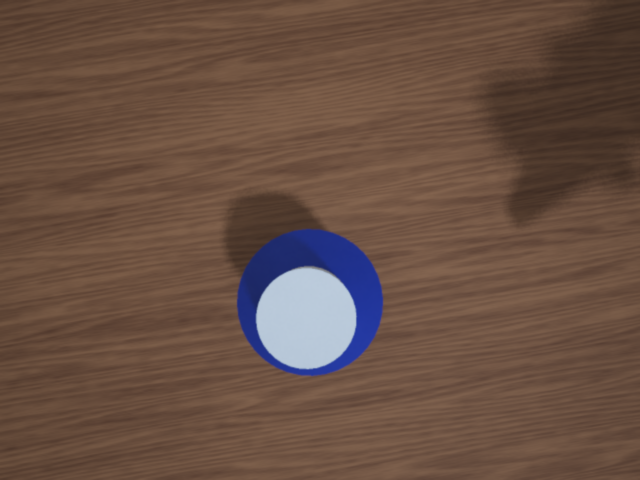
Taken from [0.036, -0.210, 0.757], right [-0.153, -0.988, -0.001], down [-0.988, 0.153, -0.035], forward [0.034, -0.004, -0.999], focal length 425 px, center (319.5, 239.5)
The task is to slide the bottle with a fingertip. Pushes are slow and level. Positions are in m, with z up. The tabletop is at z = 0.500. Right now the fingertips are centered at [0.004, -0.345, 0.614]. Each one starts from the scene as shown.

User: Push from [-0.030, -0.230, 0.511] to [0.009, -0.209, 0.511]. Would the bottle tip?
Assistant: No

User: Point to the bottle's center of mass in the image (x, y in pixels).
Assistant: [312, 292]

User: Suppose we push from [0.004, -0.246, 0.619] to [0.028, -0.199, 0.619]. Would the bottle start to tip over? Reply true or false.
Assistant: true

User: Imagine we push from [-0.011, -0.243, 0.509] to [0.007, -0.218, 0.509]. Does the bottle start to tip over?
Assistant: No

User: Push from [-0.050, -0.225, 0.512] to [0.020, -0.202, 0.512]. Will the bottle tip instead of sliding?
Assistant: No
